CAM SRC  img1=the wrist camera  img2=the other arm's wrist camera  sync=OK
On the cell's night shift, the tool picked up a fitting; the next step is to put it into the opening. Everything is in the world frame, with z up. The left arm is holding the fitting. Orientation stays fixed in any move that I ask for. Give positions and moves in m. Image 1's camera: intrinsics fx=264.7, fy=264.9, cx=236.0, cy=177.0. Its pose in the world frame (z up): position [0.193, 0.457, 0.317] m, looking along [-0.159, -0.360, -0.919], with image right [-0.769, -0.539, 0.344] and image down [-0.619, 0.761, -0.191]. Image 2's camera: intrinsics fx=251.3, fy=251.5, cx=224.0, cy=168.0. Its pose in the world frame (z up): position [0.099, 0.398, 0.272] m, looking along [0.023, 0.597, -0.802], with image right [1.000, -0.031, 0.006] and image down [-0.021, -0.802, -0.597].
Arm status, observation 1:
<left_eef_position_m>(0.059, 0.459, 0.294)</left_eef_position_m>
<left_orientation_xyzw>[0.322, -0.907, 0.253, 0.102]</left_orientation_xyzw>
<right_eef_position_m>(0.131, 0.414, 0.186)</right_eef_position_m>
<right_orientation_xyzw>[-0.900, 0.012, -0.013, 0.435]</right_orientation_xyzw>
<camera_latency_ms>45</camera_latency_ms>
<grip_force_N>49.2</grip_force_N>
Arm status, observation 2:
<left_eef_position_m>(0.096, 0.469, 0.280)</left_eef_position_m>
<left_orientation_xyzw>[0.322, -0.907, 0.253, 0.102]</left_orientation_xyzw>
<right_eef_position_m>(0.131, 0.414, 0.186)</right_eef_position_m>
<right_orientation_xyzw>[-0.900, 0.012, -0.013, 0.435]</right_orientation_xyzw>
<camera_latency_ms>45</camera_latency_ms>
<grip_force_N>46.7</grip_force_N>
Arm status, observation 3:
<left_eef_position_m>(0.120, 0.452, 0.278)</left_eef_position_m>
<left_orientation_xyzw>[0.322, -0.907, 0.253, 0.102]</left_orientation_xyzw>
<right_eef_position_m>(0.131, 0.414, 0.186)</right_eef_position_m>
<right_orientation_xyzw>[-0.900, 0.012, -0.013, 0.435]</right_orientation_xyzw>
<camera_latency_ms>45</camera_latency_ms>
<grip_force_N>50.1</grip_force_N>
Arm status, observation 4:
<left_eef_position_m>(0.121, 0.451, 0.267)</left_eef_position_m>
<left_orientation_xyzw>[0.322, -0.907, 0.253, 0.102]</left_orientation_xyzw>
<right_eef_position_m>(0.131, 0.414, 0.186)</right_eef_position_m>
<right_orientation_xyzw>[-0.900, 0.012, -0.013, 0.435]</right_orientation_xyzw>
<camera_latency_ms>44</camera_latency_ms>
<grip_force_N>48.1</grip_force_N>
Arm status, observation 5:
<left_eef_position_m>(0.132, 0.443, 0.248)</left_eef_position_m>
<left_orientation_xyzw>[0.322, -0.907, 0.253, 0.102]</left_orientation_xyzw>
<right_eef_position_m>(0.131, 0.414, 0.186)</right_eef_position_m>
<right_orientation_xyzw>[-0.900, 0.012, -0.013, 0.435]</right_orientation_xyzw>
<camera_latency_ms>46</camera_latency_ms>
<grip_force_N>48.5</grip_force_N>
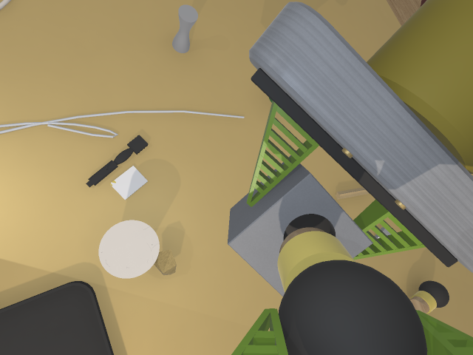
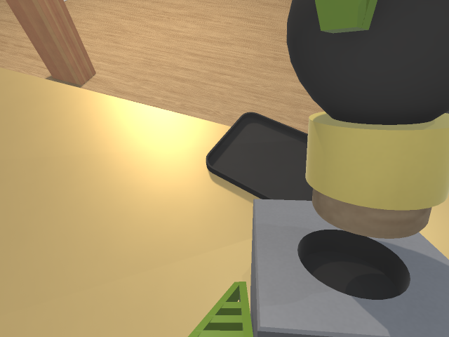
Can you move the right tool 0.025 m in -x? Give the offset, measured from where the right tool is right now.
(-0.025, 0.000, 0.000)
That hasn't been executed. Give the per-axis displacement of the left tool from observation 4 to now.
(0.011, -0.008, -0.019)
